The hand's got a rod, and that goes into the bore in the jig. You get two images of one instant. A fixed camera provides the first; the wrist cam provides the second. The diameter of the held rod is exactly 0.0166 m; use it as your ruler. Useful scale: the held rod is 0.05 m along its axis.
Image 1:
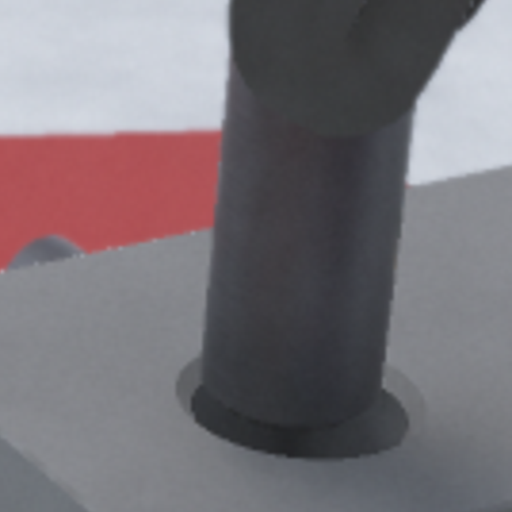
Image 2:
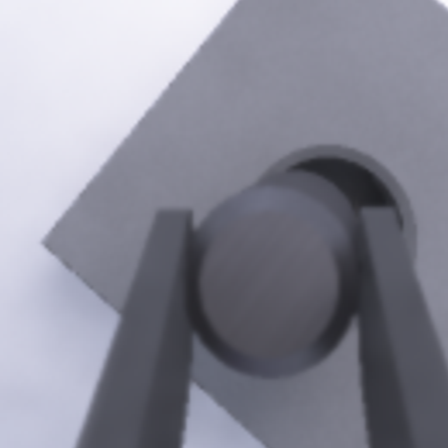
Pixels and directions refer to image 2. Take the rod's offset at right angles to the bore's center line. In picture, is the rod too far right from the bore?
No
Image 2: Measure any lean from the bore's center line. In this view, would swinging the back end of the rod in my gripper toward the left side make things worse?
Yes
